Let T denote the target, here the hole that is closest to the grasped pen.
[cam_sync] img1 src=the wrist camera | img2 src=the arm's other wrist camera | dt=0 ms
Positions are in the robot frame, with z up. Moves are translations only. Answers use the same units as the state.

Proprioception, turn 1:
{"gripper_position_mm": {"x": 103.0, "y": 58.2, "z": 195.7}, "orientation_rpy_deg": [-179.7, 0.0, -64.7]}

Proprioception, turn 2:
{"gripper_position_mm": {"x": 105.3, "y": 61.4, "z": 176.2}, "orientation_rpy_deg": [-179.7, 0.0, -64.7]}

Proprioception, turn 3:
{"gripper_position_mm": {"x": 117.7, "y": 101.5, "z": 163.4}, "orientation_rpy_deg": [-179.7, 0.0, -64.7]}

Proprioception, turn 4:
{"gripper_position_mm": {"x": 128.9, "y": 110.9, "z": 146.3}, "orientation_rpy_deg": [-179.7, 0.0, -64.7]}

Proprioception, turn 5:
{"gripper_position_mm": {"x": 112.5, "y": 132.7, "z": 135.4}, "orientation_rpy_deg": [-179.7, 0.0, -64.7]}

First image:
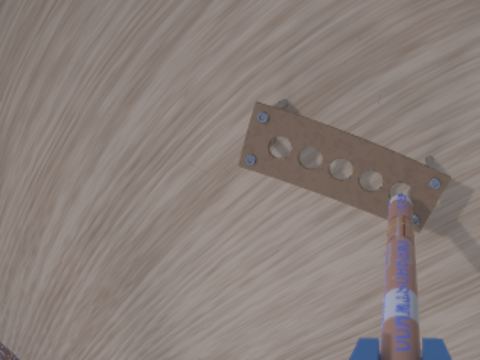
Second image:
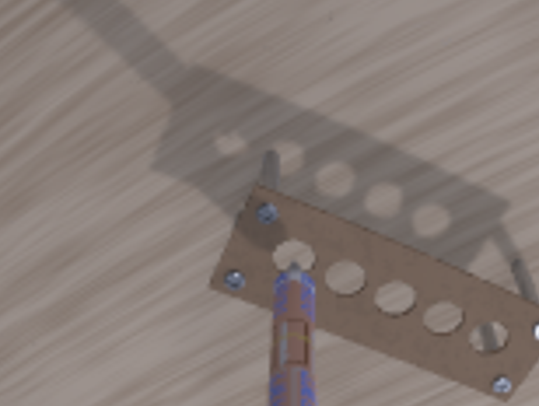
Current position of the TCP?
{"x": 112.5, "y": 132.7, "z": 135.4}

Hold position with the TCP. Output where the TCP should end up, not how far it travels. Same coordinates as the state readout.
{"x": 112.5, "y": 132.7, "z": 135.4}

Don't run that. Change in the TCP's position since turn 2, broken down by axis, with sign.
{"x": 7.2, "y": 71.3, "z": -40.8}
